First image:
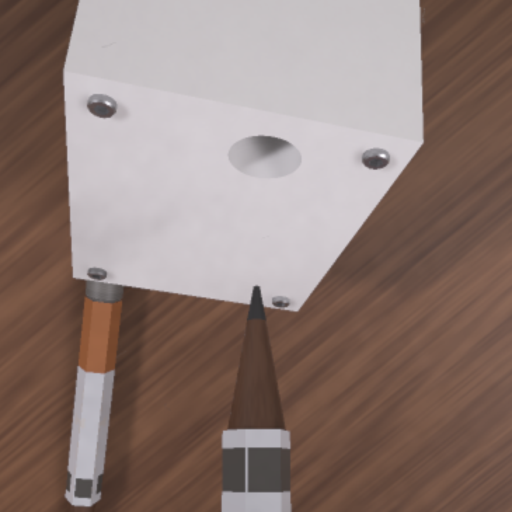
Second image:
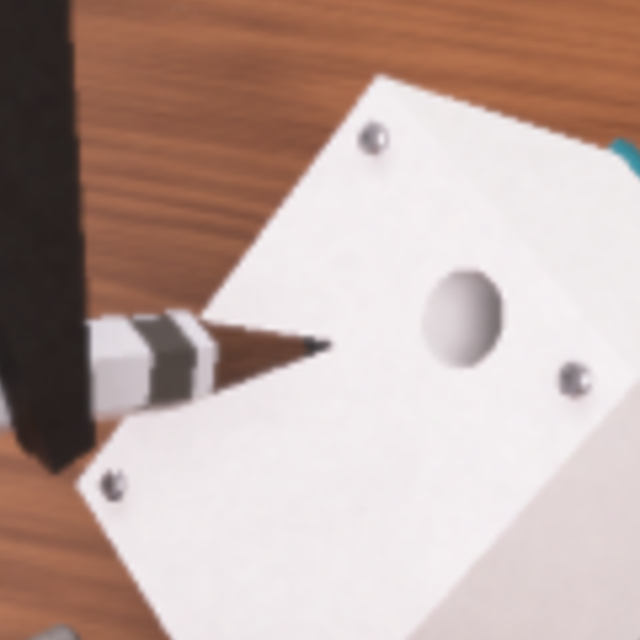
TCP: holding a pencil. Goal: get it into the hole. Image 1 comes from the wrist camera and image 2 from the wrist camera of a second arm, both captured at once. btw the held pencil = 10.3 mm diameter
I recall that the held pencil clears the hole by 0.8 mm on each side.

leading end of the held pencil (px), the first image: [256, 286]
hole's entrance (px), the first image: [264, 158]
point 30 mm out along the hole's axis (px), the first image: [251, 331]
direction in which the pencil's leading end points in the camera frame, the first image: [0.00, -0.97, 0.24]
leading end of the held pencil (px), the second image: [329, 344]
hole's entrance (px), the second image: [462, 318]
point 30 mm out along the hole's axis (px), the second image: [293, 286]
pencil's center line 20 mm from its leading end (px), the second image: [199, 358]
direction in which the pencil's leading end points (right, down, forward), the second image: [0.69, -0.10, 0.72]
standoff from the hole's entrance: 20.1 mm
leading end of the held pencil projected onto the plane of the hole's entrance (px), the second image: [439, 362]
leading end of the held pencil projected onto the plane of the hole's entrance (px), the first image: [265, 178]
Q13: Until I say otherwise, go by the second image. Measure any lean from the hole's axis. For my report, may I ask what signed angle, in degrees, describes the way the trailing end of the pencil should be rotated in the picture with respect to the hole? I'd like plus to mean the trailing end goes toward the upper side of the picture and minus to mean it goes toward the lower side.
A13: +10.2°
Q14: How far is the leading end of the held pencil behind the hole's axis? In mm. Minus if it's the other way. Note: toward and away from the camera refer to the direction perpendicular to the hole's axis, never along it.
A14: 2.2
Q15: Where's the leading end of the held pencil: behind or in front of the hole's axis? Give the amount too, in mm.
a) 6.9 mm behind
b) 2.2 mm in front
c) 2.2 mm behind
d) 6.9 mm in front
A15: c
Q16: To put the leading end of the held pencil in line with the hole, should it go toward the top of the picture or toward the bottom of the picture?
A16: up
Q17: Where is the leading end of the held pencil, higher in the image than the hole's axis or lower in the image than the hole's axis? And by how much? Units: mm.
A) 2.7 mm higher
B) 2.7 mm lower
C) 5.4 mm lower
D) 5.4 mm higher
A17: C
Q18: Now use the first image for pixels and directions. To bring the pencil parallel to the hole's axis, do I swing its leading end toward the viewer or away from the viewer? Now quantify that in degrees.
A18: 9.2° away
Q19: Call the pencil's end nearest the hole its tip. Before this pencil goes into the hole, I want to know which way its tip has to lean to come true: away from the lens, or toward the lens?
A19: Away from the lens
